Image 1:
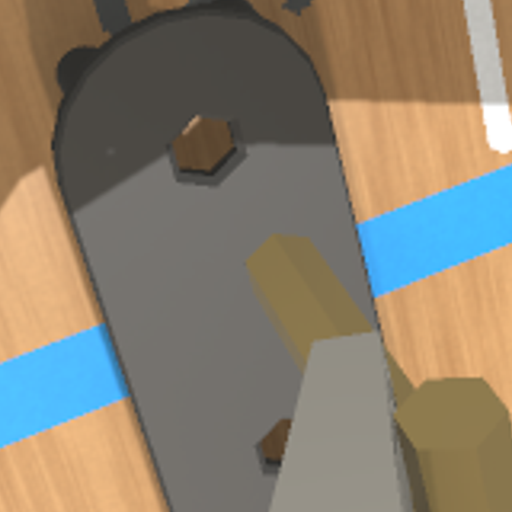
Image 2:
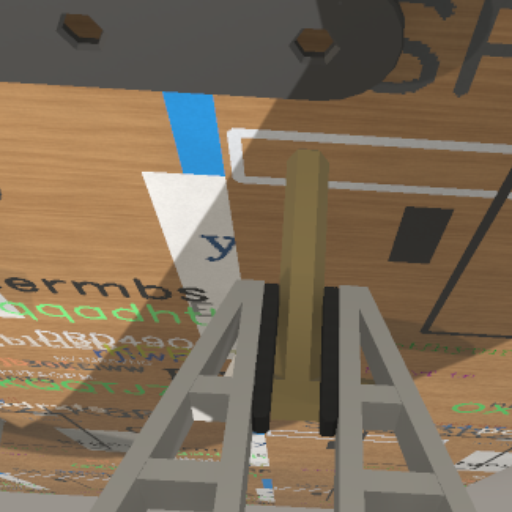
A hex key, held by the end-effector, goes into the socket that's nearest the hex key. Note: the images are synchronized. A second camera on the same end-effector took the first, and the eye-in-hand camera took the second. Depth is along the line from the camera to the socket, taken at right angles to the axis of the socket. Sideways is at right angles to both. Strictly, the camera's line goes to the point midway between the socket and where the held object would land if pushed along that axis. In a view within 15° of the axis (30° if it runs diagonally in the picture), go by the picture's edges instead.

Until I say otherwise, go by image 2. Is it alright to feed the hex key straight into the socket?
Yes. It's lined up and straight, so slide it straight in.
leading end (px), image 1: (279, 263)
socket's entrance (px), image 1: (206, 150)
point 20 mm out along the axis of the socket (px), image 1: (282, 266)
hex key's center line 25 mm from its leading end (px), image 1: (415, 472)
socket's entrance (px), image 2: (314, 47)
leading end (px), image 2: (308, 159)
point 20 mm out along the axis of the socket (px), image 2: (308, 162)
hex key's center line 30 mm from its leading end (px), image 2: (297, 363)
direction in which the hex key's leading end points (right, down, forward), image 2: [0.05, -0.96, 0.29]
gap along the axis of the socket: 19 mm
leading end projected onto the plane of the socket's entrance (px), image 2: (314, 47)
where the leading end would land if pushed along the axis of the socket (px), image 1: (206, 150)
